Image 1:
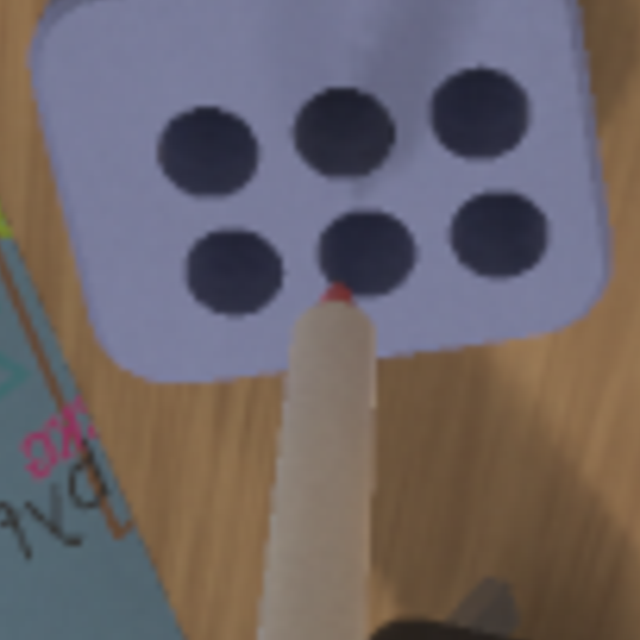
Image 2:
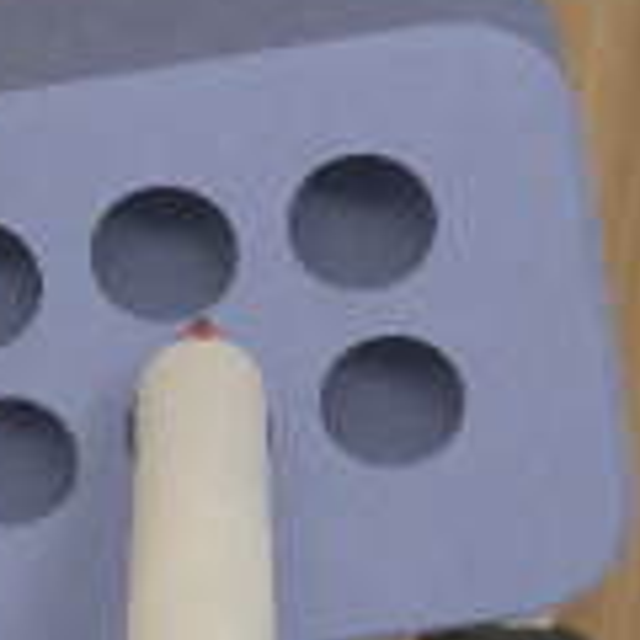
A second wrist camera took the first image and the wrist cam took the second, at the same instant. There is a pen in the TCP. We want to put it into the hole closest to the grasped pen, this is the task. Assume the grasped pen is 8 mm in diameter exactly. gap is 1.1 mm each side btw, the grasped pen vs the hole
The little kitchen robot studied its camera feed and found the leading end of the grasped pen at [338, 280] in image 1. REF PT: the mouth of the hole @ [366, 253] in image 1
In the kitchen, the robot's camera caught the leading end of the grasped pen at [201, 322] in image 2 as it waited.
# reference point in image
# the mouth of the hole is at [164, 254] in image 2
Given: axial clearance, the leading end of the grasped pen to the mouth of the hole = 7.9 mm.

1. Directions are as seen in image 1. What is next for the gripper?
Shift the pen 3 mm to the right and 1 mm further from the camera. Then push it straight in.
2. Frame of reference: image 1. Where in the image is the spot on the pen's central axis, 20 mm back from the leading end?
[330, 393]
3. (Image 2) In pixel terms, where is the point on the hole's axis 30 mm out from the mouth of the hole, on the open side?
[159, 458]
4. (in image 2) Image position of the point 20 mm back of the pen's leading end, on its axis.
[201, 463]
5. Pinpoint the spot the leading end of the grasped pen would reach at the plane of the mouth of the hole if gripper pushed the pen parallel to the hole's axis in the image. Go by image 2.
[201, 273]
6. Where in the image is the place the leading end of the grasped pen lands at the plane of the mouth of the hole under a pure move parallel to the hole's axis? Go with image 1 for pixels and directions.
[341, 241]
